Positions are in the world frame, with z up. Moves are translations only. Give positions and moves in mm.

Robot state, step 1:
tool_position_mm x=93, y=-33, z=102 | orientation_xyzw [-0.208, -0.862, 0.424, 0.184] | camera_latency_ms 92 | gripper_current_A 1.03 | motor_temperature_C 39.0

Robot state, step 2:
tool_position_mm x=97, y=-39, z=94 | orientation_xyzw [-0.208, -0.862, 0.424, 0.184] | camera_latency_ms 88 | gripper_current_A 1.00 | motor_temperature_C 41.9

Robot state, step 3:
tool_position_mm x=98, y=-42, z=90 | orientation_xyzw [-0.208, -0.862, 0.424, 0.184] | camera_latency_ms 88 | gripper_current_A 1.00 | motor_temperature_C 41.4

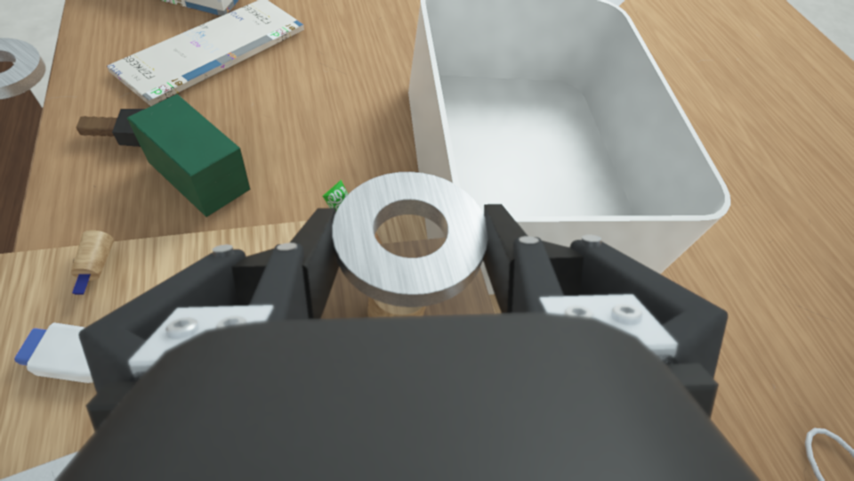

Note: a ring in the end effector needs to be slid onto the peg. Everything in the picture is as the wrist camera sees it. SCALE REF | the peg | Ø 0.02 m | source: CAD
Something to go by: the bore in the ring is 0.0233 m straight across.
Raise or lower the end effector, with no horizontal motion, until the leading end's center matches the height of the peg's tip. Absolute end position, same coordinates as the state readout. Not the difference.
x=98, y=-42, z=76
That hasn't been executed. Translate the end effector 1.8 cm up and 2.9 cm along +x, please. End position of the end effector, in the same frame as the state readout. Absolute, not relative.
x=127, y=-42, z=108
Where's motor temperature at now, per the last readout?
41.4 C
